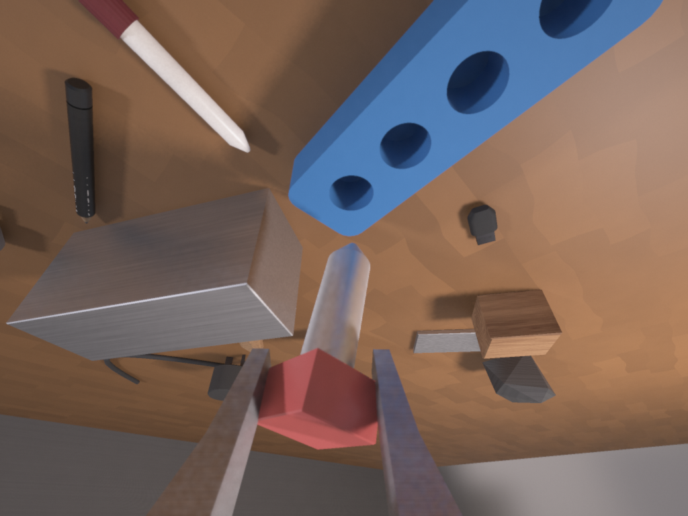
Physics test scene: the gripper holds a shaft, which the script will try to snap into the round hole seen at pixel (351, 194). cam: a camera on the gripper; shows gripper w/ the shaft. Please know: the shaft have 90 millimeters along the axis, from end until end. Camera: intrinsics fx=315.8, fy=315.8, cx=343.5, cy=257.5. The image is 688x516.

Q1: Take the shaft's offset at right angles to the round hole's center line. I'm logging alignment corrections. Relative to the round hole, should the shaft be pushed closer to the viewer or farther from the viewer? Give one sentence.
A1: It should be pushed closer to the viewer.

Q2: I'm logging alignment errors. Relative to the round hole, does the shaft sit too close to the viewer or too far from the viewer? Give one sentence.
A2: It sits too far from the viewer.

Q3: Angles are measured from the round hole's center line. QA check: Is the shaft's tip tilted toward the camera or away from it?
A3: The tip is tilted 5° away from the camera.

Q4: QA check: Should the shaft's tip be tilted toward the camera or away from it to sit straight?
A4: The tip should be tilted 5° toward the camera.

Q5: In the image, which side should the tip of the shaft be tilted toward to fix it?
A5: Left

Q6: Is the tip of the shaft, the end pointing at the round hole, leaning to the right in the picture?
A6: Yes
